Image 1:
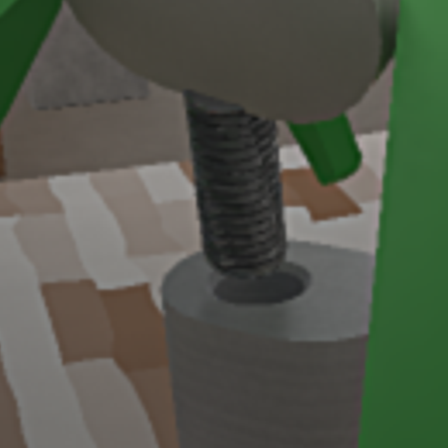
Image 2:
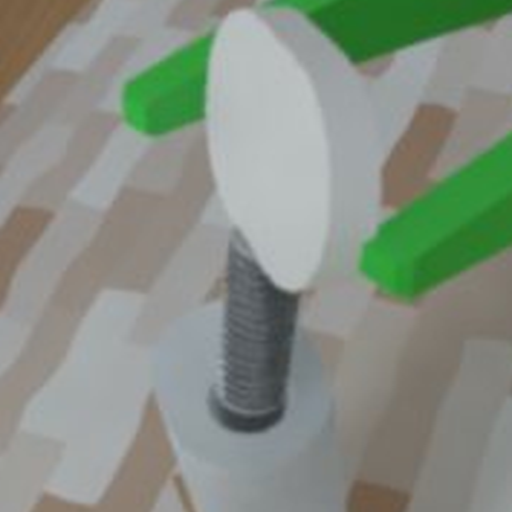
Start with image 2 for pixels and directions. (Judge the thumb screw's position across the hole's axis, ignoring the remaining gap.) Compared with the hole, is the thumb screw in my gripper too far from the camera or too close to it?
It's too close to the camera.
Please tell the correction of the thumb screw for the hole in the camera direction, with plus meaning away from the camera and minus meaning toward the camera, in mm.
+1.6 mm
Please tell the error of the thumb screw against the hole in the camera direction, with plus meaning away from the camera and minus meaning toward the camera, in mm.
-1.6 mm
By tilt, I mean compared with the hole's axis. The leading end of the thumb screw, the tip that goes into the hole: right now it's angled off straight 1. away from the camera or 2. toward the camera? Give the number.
2
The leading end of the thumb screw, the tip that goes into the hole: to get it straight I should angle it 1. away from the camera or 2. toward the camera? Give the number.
1
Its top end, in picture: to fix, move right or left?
left
